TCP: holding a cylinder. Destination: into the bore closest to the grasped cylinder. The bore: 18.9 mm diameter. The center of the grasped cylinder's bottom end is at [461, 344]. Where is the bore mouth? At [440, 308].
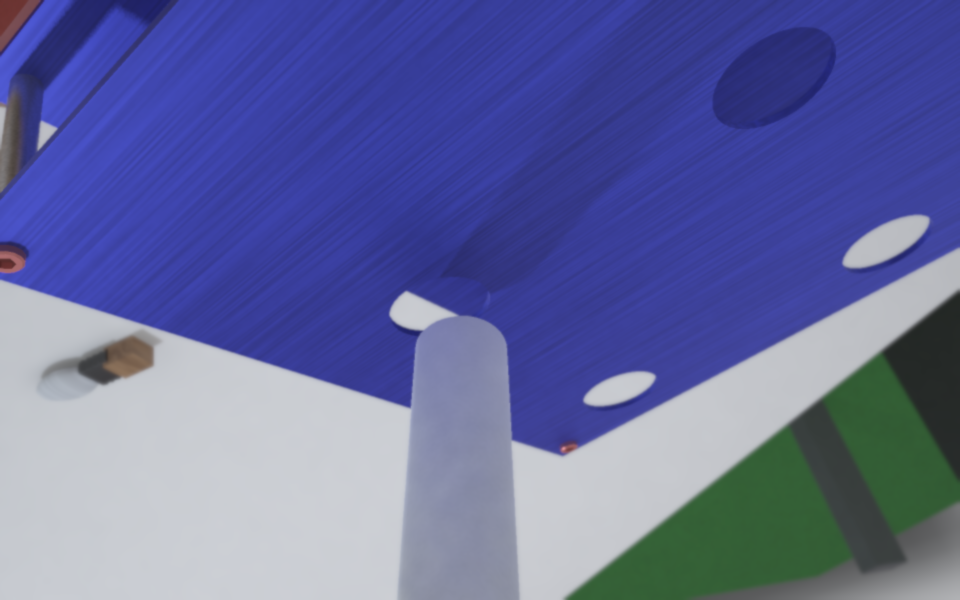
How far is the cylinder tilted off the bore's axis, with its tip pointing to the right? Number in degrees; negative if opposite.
10
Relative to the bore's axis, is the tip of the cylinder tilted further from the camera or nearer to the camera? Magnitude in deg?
18° further
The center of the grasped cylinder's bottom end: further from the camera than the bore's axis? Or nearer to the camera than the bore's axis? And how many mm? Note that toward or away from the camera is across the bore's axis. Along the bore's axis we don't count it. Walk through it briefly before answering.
Tip at [461, 344], bore at [440, 308]
Gap along the axis ≈ 9.8 mm
Pushed straight in, it lands at [449, 299]
Its miss has a component of 6.6 px nearer to the camera
Scale that way ≈ 3.0 px/mm
Offset = 6.6 / 3.0 = 2.2 mm
Answer: 2.2 mm nearer
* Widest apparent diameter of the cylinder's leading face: 71 px
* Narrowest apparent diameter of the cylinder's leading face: 52 px
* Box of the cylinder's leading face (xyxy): [425, 316, 497, 369]
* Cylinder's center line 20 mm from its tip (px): [460, 430]
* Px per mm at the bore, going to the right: 5.4
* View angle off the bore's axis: 57°
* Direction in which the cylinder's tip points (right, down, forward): [-0.01, -0.64, 0.77]
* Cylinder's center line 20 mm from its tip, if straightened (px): [488, 446]
